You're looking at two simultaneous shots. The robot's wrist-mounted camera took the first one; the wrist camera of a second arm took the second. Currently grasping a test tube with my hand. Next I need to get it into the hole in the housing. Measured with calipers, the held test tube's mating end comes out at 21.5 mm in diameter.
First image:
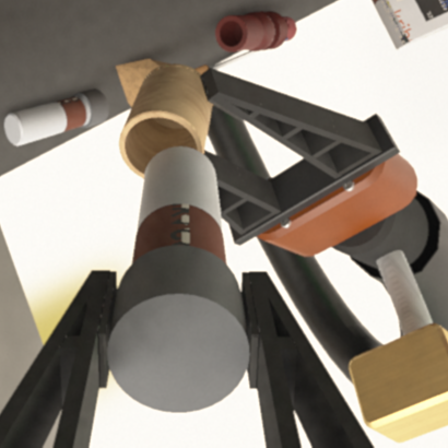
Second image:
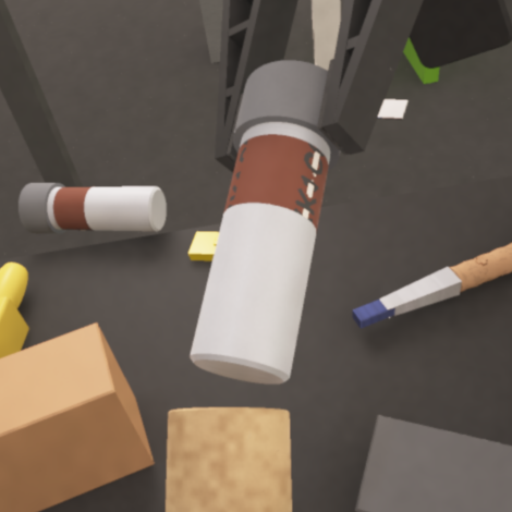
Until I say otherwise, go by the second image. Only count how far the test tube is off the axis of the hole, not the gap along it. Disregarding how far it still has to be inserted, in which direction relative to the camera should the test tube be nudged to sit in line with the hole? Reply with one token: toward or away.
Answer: away

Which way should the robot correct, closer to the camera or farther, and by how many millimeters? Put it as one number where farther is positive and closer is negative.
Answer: +8.3 mm

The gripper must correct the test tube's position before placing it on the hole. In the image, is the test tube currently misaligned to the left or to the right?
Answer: To the right

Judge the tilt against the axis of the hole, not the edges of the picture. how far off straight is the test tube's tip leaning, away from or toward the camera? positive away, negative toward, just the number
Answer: -3°

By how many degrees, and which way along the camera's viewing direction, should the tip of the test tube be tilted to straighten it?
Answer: 3° away from the camera

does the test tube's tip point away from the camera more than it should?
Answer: no

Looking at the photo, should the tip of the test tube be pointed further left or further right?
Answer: It should be pointed further right.

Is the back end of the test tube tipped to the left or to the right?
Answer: right
